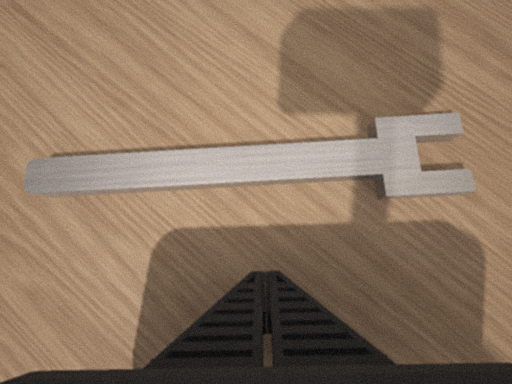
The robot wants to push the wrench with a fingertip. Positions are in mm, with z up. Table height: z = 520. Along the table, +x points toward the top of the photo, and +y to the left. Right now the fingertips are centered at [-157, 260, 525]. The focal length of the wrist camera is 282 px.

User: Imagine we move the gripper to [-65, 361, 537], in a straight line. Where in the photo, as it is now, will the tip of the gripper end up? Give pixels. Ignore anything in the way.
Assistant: [44, 73]

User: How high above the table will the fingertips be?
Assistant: 17 mm

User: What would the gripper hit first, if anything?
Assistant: The wrench

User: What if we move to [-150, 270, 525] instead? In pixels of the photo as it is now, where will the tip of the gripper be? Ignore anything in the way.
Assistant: [242, 262]
